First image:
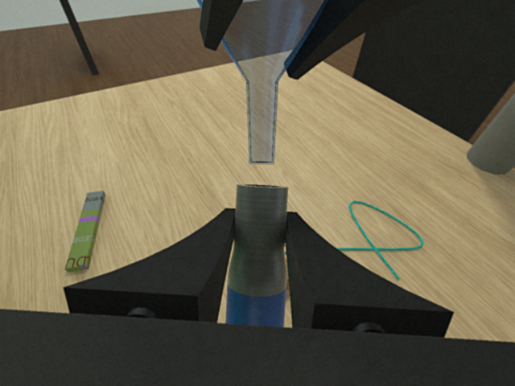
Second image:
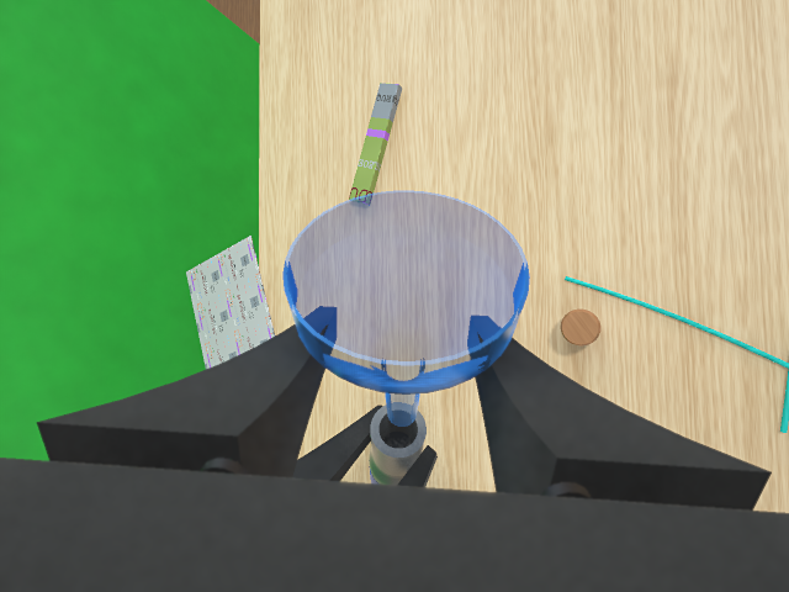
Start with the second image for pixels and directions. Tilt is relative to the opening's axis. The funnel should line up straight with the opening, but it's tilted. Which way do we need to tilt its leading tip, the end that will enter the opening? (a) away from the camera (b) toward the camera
a
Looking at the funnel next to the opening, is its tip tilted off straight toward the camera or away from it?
Its tip is tilted off toward the camera.
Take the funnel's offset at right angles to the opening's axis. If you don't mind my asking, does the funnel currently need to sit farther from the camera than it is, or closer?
closer
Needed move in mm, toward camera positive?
2.5 mm
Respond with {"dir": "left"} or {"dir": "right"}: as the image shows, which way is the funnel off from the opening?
{"dir": "right"}
